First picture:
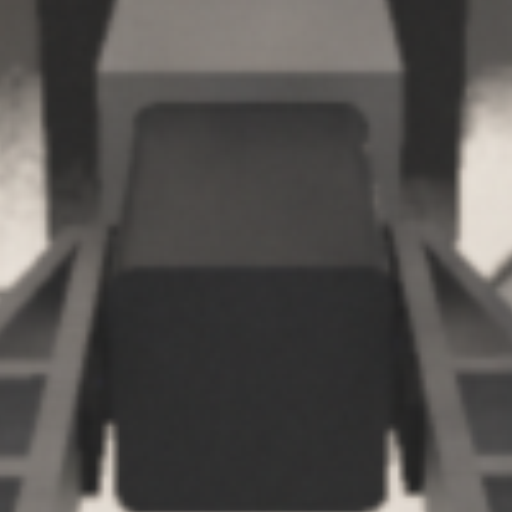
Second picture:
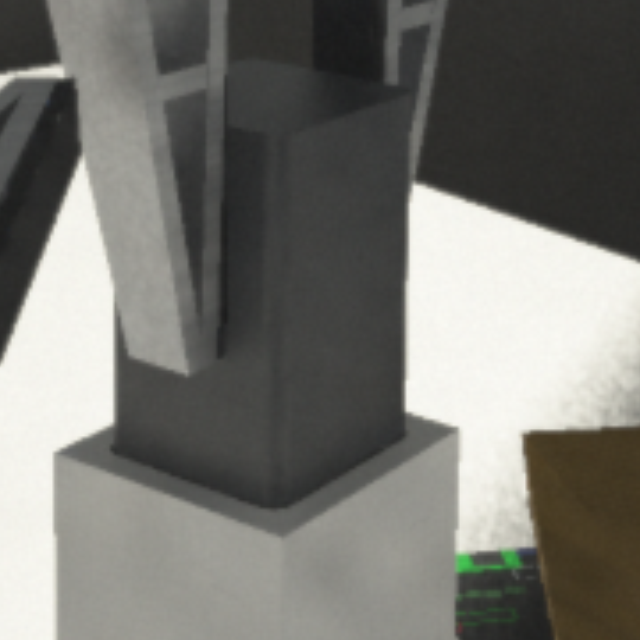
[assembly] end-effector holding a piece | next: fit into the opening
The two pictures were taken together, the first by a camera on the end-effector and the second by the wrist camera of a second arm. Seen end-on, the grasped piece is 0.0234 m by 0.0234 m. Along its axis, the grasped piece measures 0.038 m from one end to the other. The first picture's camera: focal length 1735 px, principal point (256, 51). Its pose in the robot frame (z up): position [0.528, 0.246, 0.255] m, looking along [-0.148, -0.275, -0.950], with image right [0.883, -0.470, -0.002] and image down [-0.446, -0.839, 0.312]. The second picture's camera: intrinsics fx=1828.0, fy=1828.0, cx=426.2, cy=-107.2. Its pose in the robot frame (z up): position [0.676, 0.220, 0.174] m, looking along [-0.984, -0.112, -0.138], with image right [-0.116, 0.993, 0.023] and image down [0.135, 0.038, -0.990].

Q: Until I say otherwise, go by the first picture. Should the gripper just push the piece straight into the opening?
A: Yes. It's lined up and straight, so push it straight in.
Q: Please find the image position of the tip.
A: (250, 212)
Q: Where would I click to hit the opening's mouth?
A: (250, 211)
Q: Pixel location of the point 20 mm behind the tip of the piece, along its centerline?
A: (250, 299)
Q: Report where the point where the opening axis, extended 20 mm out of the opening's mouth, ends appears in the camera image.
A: (249, 297)
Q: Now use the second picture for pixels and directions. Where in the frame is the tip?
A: (261, 437)
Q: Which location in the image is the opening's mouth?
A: (261, 439)
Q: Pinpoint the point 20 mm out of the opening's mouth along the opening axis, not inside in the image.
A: (263, 260)
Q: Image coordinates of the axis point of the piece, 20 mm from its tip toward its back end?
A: (262, 258)
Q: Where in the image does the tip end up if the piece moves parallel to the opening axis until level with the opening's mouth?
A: (261, 439)
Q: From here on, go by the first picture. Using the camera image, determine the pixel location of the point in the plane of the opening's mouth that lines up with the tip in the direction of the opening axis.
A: (250, 211)
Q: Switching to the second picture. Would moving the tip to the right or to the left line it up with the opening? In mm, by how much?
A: 0.0 mm
